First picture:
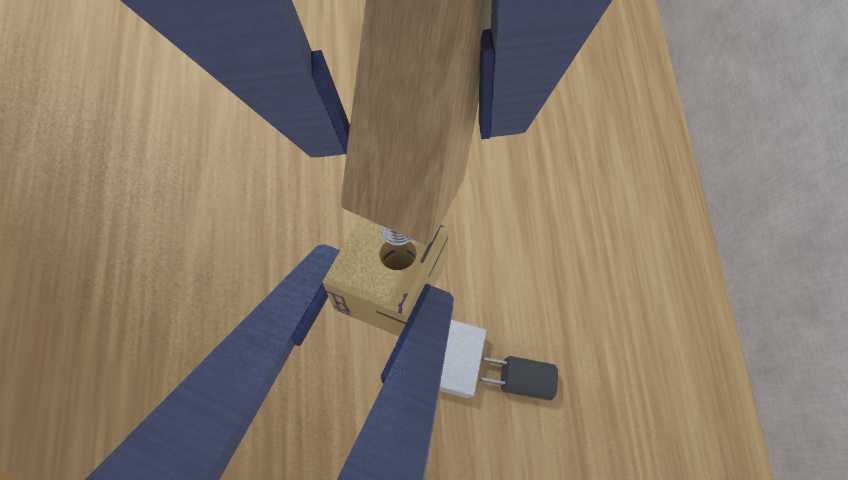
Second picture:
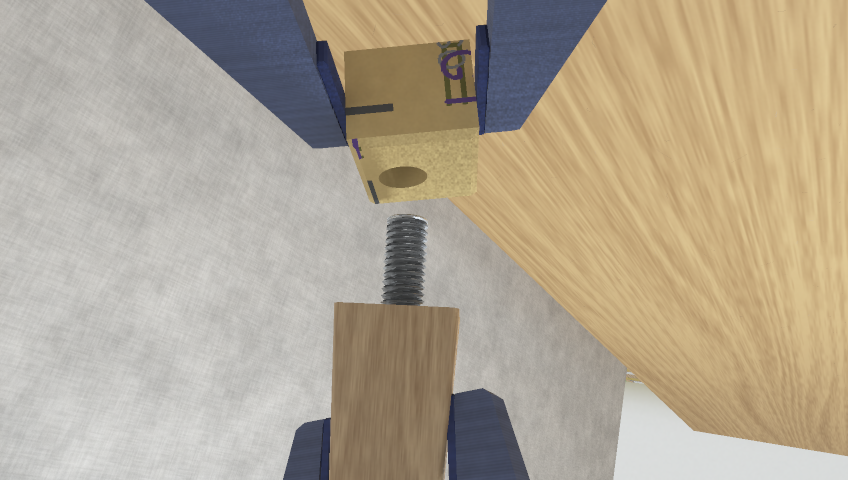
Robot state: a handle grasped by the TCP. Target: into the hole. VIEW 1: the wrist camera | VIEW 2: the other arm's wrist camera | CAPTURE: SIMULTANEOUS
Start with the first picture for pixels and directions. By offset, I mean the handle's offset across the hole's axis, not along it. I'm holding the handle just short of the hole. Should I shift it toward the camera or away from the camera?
I should shift it toward the camera.
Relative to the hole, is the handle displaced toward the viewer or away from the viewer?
Away from the viewer
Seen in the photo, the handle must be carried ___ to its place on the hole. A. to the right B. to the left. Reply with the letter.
B
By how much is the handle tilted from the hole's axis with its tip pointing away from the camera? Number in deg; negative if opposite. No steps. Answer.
-0.1
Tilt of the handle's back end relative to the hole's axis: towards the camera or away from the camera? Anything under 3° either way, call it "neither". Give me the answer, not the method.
neither
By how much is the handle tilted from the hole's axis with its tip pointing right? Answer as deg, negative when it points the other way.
-9.0
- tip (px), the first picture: (397, 232)
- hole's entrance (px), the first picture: (397, 253)
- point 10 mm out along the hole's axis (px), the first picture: (394, 233)
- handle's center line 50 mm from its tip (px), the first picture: (421, 78)
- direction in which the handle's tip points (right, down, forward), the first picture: [-0.12, 0.51, 0.85]
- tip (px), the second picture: (407, 219)
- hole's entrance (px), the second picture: (403, 177)
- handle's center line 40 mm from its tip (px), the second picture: (393, 443)
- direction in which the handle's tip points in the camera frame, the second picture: [0.06, -0.97, 0.25]
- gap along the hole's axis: 7.9 mm
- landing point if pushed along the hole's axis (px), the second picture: (405, 181)
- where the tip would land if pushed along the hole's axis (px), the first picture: (399, 247)
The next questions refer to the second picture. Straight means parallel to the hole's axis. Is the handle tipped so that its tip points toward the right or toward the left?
Its tip points toward the right.
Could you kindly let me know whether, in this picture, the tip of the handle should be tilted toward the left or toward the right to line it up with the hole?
The tip should be tilted toward the left.
